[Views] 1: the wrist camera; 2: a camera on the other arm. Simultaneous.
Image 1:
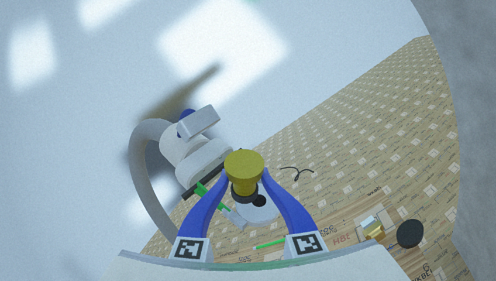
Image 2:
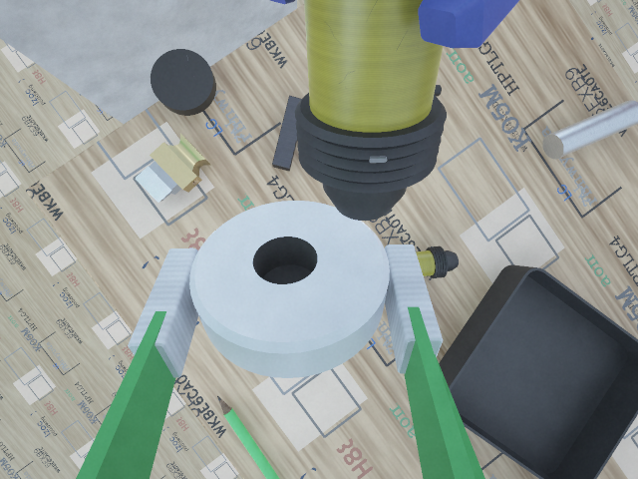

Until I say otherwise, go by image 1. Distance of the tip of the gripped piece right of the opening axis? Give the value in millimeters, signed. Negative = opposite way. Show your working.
Tip at (244, 198), opening at (259, 200)
Gap along the axis ≈ 26.3 mm
Pushed straight in, it lands at (245, 209)
Its miss has a component of 13.6 px left
Scale that way ≈ 0.77 px/mm
Offset = 13.6 / 0.77 = 17.7 mm
=> -17.7

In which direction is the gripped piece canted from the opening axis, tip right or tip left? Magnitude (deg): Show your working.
Tip at (244, 198)
50 mm back along its center line: (244, 171)
If it were straight, that would be at (243, 172)
The difference has a component of 0.7 px right
At about 1.06 px/mm, that's 0.7 / 1.06 = 0.7 mm
Its tail end leans asin(0.7 / 50) = 1° that way, so its tip points left
=> Left, 1°

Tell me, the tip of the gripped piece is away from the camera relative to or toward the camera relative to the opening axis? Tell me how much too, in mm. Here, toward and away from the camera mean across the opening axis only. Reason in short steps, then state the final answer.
Image 1: tip at (244, 198), opening at (259, 200)
Image 2: tip at (362, 202), opening at (285, 258)
Let g be the gap along the axis, d the offset away from image 1's camera, and s the offset to the right in image 1
s ≈ -17.6 mm
In image 1 it looks 0.4 mm out along the axis: 0.5 g + 0.86 d + 0.06 s = 0.4
In image 2 it looks 11.5 mm out along the axis: 0.68 g - 0.36 d + 0.64 s = 11.5
Solving: g = 26.3 mm, d = -13.6 mm
=> Toward, 13.6 mm
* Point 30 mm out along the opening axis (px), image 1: (260, 188)
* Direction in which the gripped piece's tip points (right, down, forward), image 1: [-0.01, 0.77, 0.64]
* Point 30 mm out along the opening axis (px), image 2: (275, 177)
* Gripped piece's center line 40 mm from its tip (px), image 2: (375, 13)
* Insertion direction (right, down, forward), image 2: [0.01, 0.71, 0.70]
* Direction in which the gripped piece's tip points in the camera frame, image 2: [0.03, 0.71, 0.70]
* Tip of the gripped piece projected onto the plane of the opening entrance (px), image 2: (356, 271)

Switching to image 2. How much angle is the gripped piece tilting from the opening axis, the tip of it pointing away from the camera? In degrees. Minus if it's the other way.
0
